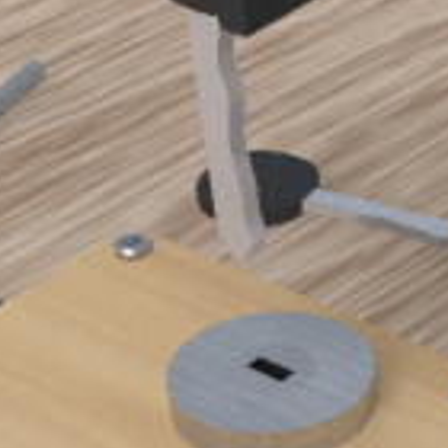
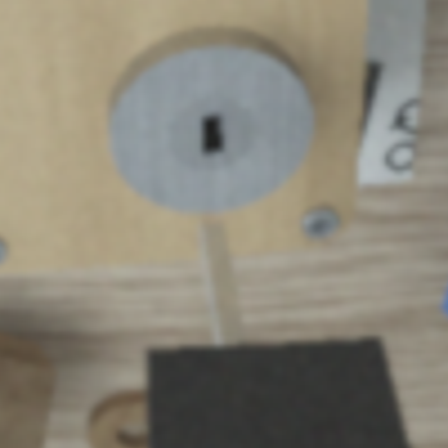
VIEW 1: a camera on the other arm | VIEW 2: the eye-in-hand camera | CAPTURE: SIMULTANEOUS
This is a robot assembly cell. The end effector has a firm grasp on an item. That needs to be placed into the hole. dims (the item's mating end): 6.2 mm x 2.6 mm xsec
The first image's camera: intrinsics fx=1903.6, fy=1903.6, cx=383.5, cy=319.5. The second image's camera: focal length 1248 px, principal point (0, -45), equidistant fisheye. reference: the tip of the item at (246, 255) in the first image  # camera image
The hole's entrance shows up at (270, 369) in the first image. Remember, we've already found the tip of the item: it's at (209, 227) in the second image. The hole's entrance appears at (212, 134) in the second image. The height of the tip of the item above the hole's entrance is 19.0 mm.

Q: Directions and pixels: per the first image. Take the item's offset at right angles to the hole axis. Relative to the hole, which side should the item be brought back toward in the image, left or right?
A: Right
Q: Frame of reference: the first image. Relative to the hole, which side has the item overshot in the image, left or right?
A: Left
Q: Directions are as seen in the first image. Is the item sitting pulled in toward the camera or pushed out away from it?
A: Pulled in toward the camera, 1.7 mm.
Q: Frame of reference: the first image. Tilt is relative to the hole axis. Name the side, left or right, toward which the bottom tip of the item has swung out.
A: right
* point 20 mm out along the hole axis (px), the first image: (259, 240)
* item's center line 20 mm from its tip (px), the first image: (226, 111)
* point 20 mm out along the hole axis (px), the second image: (230, 231)
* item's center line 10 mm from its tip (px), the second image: (218, 279)
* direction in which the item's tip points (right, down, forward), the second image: [0.03, -0.42, 0.91]
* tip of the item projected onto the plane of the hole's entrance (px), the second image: (193, 135)
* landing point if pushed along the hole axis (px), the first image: (257, 378)
